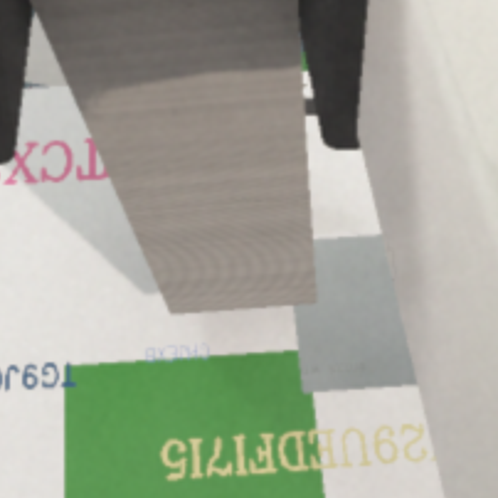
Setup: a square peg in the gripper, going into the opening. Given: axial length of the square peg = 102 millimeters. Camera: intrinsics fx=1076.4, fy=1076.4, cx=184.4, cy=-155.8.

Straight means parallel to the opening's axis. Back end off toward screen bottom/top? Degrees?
Toward screen top, 4°
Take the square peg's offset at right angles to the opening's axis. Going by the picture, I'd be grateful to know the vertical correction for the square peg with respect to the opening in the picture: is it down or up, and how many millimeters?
Down, 8.5 mm
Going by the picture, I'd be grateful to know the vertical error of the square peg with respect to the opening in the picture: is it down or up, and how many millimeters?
Up, 8.5 mm
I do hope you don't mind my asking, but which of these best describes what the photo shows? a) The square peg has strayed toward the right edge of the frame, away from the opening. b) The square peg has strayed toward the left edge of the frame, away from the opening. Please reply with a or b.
b
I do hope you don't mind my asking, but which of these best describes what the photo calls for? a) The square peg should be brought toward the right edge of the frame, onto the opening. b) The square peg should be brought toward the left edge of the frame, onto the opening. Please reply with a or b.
a
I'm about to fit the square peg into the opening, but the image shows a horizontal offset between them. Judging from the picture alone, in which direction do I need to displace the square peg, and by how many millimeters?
Right, 17.2 mm.
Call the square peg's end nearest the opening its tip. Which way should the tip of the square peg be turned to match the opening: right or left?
Left
